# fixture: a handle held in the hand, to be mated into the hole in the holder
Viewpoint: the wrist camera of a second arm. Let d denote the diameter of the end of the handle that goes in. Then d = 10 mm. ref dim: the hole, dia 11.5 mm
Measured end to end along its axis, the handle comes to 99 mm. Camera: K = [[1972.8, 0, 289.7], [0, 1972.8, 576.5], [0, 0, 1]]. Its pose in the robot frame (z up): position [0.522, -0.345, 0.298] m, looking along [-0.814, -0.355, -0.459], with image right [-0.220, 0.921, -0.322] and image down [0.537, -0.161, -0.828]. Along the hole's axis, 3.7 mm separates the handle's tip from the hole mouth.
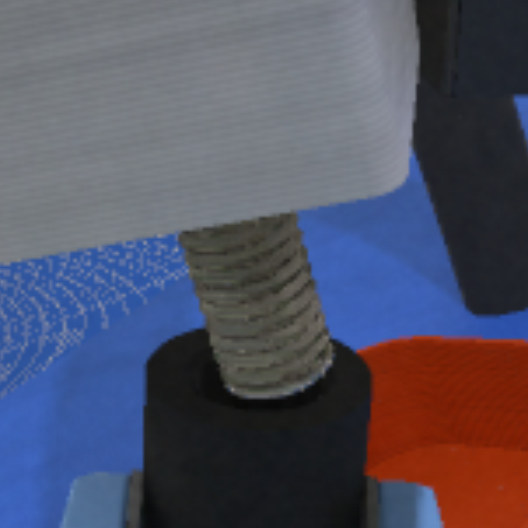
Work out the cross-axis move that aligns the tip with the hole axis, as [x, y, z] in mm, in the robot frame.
[-5.2, -2.6, 1.1]

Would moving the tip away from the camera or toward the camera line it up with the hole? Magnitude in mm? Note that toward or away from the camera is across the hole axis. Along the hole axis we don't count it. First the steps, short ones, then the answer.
Tip at [279, 368], hole at [259, 374]
Gap along the axis ≈ 3.7 mm
Pushed straight in, it lands at [277, 406]
Its miss has a component of 31.4 px toward the camera
Scale that way ≈ 5.52 px/mm
Offset = 31.4 / 5.52 = 5.7 mm
Final answer: away, 5.7 mm

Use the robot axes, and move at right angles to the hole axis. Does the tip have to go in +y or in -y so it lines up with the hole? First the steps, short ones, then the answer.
Move right ≈ -1.7 mm, along [-0.21, 0.91, -0.37]
Move away from the camera ≈ 5.7 mm, along [-0.98, -0.19, 0.08]
y: -1.7 × 0.91 + 5.7 × -0.19 = -2.6 mm
Final answer: -y

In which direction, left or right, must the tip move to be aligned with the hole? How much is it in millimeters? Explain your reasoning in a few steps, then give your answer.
Tip at [279, 368], hole at [259, 374]
Gap along the axis ≈ 3.7 mm
Pushed straight in, it lands at [277, 406]
Its miss has a component of 19.7 px right
Scale that way ≈ 11.46 px/mm
Offset = 19.7 / 11.46 = 1.7 mm
Final answer: left, 1.7 mm

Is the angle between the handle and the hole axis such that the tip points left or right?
right

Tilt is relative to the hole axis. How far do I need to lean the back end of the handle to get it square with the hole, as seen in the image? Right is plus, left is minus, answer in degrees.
17°
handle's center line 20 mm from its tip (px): [217, 158]
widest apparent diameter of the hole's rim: 130 px
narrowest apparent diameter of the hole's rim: 61 px
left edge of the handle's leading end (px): [224, 379]
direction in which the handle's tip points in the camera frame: [0.24, 0.77, 0.59]
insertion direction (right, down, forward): [-0.05, 0.83, 0.56]
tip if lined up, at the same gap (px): [260, 337]
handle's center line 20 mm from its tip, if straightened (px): [291, 145]
